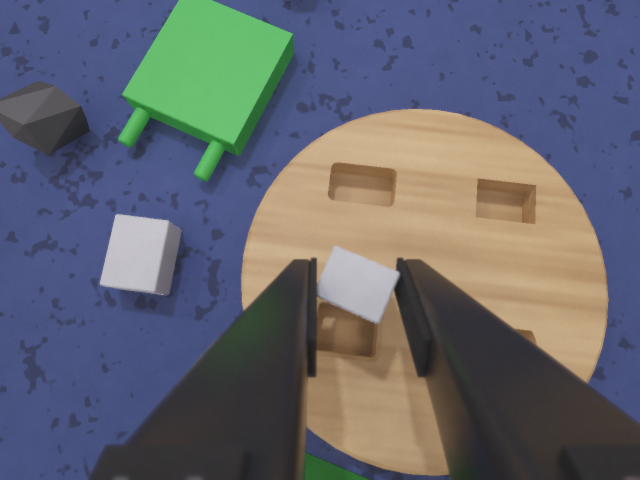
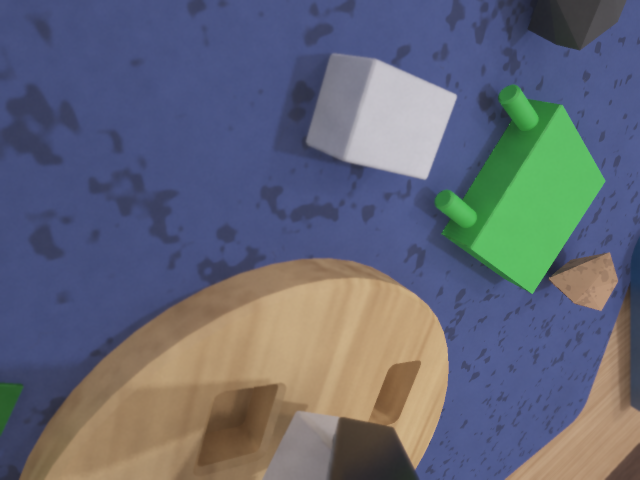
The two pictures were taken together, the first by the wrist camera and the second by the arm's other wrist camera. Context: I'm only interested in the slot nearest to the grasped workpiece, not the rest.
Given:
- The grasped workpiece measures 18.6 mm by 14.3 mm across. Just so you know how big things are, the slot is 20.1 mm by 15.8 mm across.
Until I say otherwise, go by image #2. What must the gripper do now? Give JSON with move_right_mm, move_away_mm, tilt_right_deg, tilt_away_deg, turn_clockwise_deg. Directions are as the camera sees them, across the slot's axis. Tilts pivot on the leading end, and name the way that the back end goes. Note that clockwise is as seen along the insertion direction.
{"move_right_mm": -8.5, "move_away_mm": -8.9, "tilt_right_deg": -3, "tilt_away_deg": 6, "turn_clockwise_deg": -17}
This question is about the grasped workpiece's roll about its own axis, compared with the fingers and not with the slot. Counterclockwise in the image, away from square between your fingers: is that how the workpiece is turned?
No
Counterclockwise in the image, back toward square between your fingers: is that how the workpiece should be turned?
Yes
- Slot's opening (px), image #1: (346, 329)
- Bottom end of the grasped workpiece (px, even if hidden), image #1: (358, 290)
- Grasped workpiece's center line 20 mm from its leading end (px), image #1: (356, 285)
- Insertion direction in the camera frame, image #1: [0.00, 0.20, 0.98]
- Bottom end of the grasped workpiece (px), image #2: (300, 449)
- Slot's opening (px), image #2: (241, 429)
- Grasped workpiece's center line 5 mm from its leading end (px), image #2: (312, 463)
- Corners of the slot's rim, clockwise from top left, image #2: (218, 397), (282, 386), (261, 455), (198, 472)
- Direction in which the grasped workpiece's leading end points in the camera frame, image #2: [-0.55, -0.28, 0.79]
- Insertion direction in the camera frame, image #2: [-0.54, -0.39, 0.75]
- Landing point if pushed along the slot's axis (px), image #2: (284, 425)
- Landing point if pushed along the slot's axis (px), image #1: (356, 292)
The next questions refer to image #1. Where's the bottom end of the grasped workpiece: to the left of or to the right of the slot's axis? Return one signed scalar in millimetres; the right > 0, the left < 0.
+3.4
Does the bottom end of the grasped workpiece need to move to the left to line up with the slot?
Yes
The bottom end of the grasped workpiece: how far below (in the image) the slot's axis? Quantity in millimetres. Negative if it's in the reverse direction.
-11.8
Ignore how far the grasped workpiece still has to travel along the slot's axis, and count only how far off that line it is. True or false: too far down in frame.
False
